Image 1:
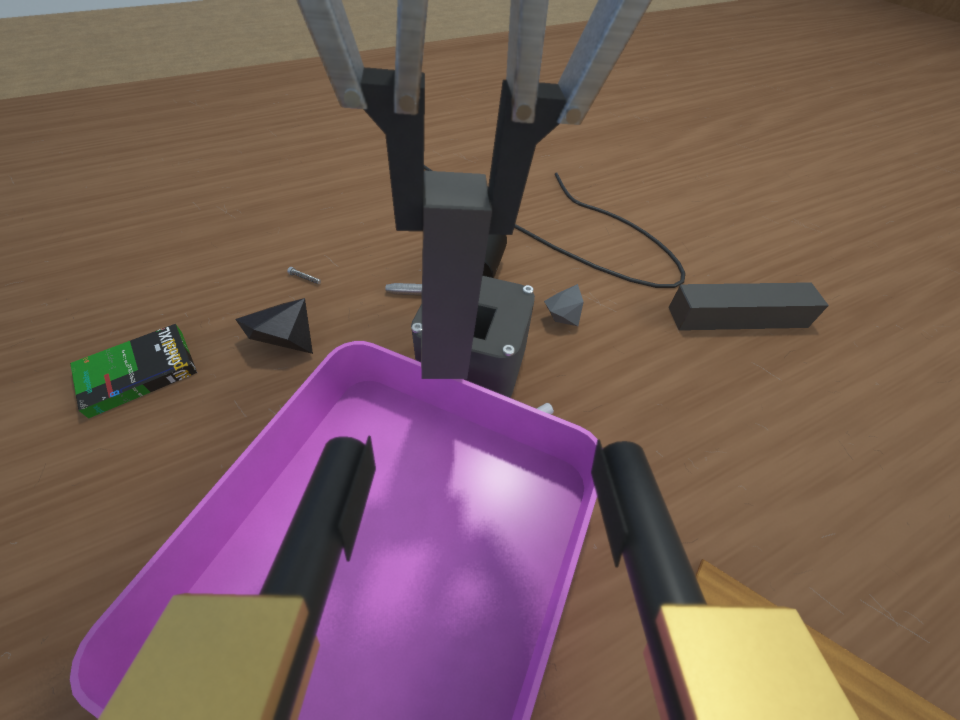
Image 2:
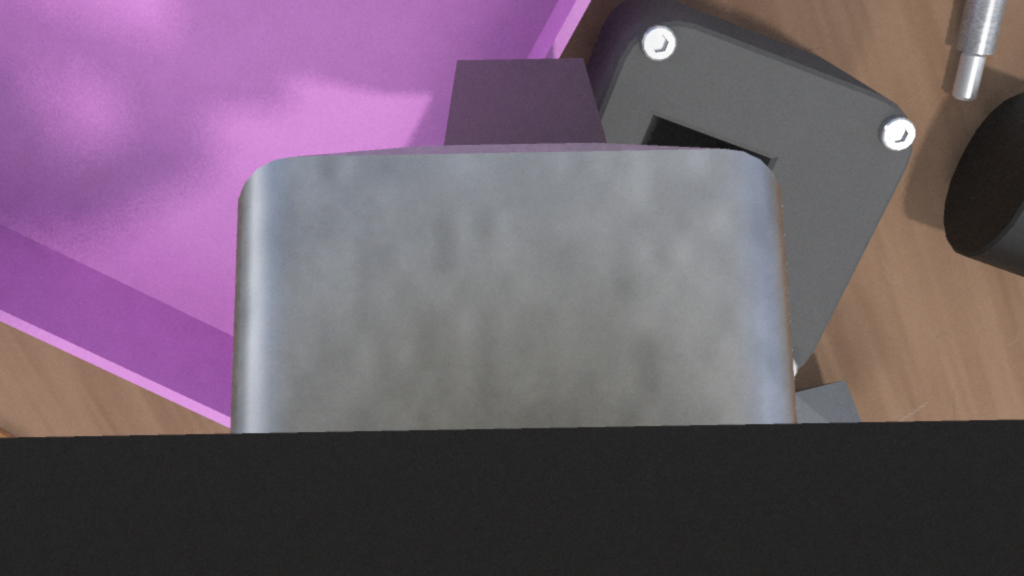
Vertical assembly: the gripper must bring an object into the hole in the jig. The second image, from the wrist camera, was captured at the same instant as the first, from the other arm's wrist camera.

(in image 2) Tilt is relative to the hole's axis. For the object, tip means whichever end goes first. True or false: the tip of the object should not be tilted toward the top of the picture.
True

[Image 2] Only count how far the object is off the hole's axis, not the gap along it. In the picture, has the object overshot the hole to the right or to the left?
It has overshot to the left.

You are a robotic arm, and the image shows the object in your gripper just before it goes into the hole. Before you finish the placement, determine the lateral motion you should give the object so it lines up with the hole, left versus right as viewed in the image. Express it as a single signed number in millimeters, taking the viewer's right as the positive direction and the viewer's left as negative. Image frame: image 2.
+33 mm

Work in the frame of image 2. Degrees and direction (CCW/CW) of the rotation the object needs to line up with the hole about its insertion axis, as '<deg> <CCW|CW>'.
21 CW

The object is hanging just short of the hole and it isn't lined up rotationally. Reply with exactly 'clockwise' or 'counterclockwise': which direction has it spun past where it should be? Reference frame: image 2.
counterclockwise

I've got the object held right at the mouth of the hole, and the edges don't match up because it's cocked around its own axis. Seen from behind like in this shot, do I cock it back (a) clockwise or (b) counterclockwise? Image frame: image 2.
a

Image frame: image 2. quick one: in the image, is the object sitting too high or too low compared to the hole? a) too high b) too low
a
